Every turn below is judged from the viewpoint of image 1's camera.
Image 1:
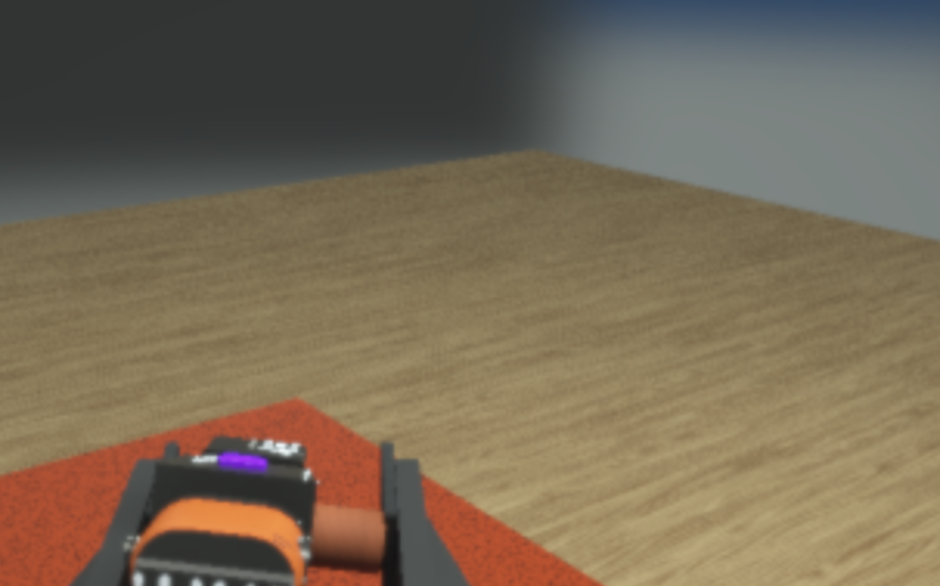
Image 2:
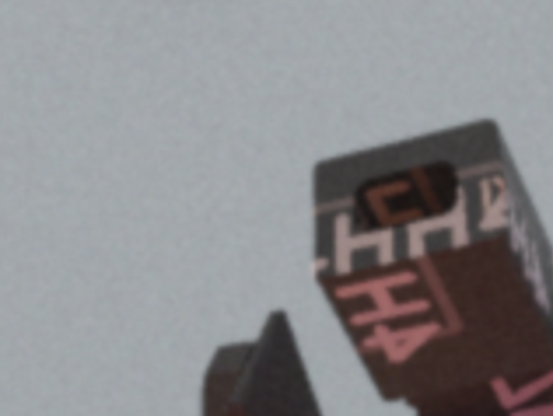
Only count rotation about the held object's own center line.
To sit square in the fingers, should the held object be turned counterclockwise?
Yes

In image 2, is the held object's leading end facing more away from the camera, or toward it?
Toward

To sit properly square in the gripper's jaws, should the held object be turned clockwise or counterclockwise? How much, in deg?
Counterclockwise, 7°
